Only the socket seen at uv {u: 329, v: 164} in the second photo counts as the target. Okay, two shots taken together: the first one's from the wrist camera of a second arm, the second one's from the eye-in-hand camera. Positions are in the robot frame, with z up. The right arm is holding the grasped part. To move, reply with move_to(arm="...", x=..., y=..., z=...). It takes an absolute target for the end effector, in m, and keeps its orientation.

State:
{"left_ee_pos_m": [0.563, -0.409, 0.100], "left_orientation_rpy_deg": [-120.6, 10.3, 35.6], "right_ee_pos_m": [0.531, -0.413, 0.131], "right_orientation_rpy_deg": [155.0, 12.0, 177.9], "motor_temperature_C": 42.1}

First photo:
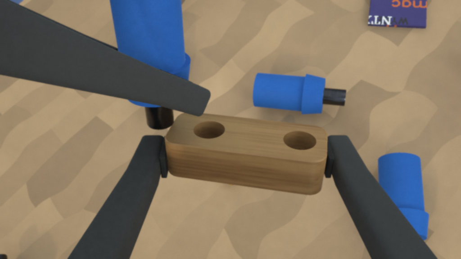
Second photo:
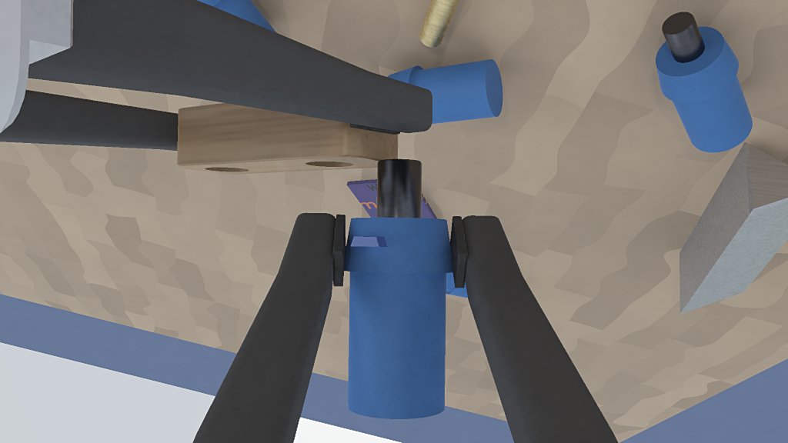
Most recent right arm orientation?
[155.0, 12.0, 177.9]
